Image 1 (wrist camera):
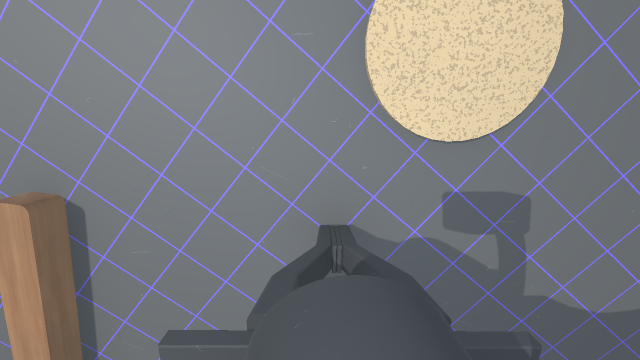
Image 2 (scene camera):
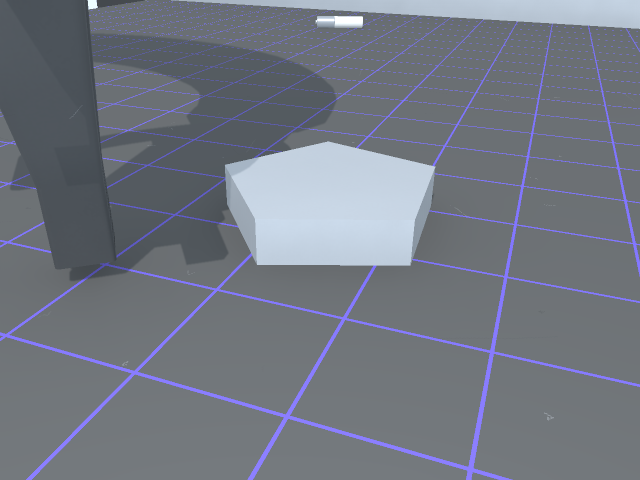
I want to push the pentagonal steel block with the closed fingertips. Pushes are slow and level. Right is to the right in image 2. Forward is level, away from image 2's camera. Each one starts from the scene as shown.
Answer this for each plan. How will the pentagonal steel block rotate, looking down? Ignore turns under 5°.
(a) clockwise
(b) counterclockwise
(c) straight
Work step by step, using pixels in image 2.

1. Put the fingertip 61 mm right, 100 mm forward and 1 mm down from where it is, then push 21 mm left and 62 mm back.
Center of mass: (331, 199)
Path: (313, 140) to (249, 198)
Looking along the push, its line passes 27 mm right of the center of mass.
Pushing on the right turns it counterclockwise.
Answer: b

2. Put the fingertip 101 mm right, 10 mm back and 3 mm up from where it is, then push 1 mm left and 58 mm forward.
Center of mass: (331, 199)
Path: (465, 264) to (426, 179)
Looking along the push, its line passes 33 mm right of the center of mass.
Pushing on the right turns it counterclockwise.
Answer: b

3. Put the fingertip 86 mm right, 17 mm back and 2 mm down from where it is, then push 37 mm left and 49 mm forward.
Center of mass: (331, 199)
Path: (410, 294) to (274, 209)
Looking along the push, its line passes 16 mm left of the center of mass.
Pushing on the left turns it clockwise.
Answer: a

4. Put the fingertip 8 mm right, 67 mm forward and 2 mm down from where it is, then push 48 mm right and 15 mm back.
Center of mass: (331, 199)
Path: (171, 169) to (298, 186)
Looking along the push, its line passes 14 mm left of the center of mass.
Pushing on the left turns it clockwise.
Answer: a

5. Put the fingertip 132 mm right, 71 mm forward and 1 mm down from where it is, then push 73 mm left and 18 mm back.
Center of mass: (331, 199)
Path: (498, 168) to (307, 183)
Looking along the push, its line passes 20 mm right of the center of mass.
Pushing on the right turns it counterclockwise.
Answer: b

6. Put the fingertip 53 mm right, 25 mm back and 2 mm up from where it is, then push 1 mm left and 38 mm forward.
Center of mass: (331, 199)
Path: (275, 297) to (281, 224)
Looking along the push, its line passes 15 mm left of the center of mass.
Pushing on the left turns it clockwise.
Answer: a

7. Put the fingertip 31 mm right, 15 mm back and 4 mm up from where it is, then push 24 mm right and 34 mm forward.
Center of mass: (331, 199)
Path: (189, 265) to (290, 209)
Looking along the push, its line passes 2 mm left of the center of mass.
That leaves almost no lever to turn it.
Answer: c
